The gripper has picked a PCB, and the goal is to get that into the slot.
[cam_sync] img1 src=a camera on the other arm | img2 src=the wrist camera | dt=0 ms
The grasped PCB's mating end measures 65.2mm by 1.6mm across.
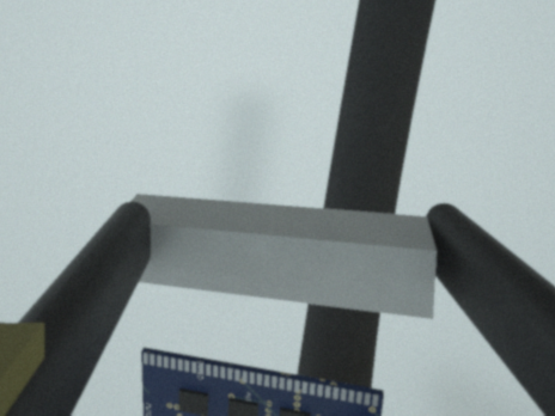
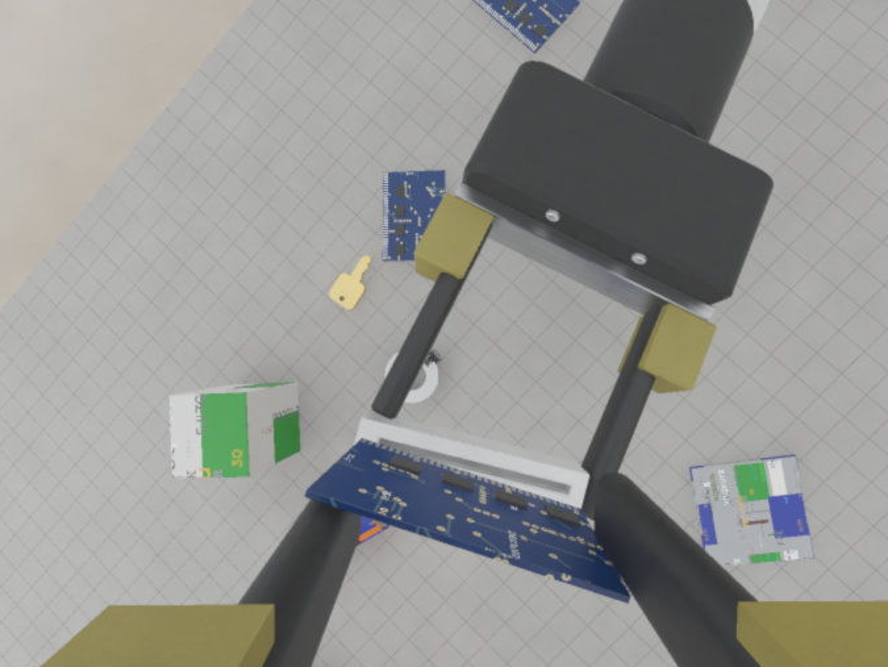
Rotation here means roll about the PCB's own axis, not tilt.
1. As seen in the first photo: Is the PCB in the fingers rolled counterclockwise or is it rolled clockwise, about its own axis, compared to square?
counterclockwise
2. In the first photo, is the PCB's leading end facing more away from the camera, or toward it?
toward
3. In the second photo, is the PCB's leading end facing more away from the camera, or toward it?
away
